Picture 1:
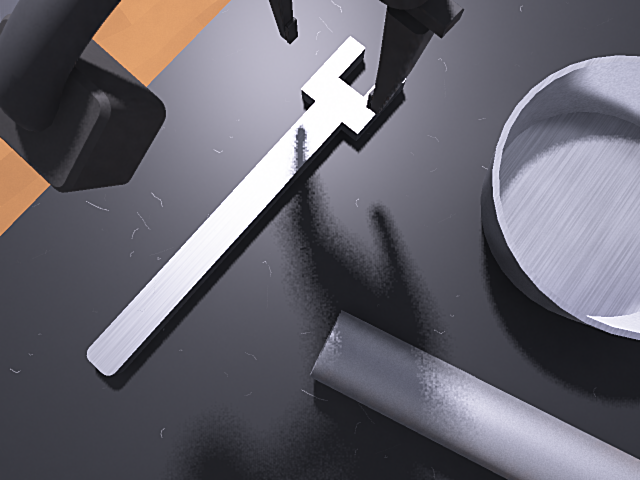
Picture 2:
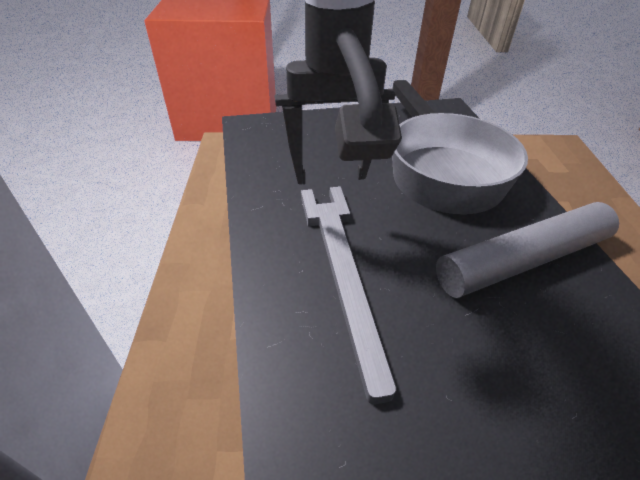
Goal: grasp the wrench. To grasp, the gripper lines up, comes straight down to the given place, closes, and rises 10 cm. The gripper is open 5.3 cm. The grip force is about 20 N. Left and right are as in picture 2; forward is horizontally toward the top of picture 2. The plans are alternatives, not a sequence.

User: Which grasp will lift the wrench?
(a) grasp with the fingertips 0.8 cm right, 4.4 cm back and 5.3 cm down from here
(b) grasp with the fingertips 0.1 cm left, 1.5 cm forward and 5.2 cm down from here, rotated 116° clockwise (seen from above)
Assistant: (a)
